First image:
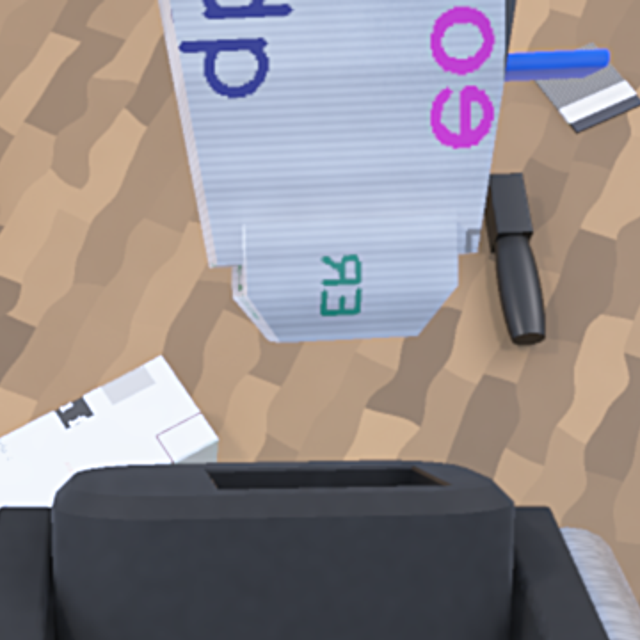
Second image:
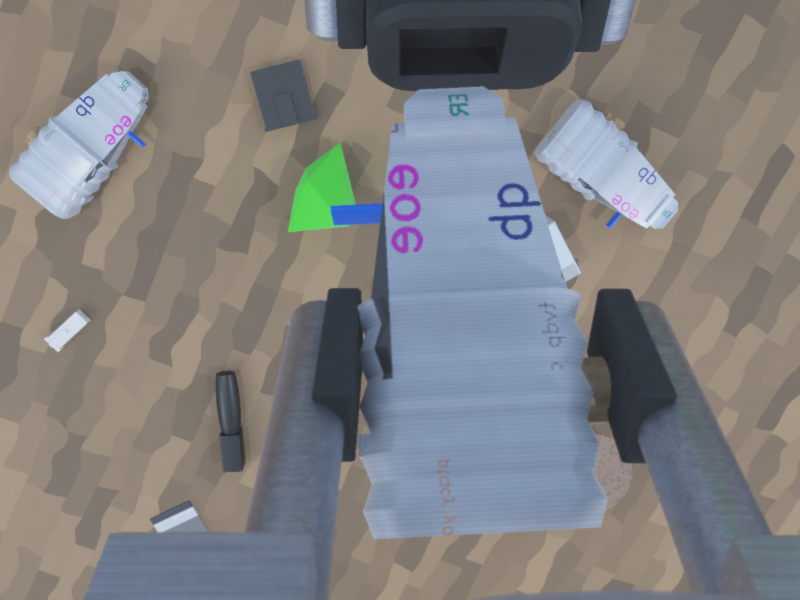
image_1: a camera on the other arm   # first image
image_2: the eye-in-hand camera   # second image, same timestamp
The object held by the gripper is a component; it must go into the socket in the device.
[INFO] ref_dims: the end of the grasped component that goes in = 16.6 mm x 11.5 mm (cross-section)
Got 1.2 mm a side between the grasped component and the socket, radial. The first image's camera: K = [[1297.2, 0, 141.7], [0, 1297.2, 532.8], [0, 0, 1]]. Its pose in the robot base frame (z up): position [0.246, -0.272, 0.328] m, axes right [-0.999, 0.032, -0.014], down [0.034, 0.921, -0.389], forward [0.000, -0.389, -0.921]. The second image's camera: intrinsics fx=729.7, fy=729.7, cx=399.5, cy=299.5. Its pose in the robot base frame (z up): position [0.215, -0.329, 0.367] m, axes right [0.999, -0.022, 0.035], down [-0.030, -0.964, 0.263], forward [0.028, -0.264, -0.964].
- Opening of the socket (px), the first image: (321, 476)
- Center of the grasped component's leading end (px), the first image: (340, 338)
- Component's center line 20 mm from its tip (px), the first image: (335, 88)
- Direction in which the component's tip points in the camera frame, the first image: [0.05, 0.98, 0.17]
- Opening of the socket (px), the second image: (451, 53)
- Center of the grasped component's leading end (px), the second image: (449, 100)
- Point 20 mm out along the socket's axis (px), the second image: (455, 149)
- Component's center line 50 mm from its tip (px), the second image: (472, 379)
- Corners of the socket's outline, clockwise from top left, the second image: (400, 30), (507, 28), (497, 74), (400, 76)
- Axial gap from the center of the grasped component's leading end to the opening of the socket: 12 mm
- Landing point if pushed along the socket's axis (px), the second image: (447, 42)
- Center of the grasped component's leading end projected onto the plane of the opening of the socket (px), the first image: (338, 481)
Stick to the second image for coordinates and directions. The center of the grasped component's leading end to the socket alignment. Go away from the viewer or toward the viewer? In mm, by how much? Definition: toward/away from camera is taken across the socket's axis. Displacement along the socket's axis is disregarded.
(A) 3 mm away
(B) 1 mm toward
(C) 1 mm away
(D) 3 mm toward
A
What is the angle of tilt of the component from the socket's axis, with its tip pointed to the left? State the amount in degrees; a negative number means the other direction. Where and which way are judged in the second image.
2
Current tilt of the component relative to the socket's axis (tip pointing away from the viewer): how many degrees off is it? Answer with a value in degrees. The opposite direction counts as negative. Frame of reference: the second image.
0
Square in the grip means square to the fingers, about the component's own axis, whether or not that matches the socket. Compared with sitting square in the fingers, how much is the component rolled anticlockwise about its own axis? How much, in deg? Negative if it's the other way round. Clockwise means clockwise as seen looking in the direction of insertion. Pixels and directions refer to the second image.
0
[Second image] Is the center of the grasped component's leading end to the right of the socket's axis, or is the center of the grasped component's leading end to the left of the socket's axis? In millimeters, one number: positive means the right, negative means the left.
-1
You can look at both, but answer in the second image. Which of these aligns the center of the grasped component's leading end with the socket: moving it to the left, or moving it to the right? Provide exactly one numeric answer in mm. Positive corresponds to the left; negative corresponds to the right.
-1
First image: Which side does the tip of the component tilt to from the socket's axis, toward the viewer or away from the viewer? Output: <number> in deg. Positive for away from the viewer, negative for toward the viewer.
0
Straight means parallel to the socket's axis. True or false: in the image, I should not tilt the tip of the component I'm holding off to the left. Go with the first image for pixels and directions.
False
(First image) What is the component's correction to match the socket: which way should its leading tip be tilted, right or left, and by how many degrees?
Left, 2 degrees
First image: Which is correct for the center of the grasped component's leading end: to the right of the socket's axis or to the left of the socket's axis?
Right
